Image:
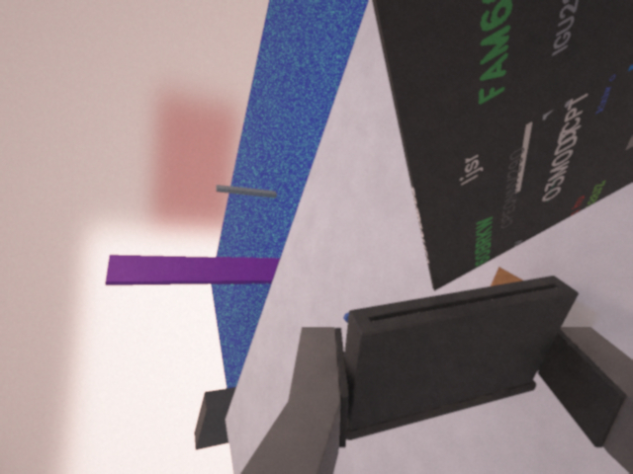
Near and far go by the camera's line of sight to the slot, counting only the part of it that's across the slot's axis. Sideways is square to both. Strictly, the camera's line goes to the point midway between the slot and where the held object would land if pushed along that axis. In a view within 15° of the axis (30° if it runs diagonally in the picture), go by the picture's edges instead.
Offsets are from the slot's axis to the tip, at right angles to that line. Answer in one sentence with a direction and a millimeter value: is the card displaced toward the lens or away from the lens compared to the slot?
It is displaced 12.5 mm away from the lens.
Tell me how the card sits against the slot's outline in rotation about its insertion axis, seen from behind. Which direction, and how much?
Counterclockwise, 2.4 degrees
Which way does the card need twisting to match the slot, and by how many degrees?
Clockwise, 2.4°
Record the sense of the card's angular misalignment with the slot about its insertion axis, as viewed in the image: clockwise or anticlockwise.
anticlockwise
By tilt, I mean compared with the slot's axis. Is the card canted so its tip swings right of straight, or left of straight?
Right
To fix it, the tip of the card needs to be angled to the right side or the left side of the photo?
It needs to be angled to the left side.
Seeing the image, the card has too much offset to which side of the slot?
The right
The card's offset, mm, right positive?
7.8 mm
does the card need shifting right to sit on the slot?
no
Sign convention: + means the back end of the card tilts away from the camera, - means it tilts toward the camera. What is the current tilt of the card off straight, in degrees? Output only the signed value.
-33.7
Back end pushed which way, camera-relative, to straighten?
Away from the camera.
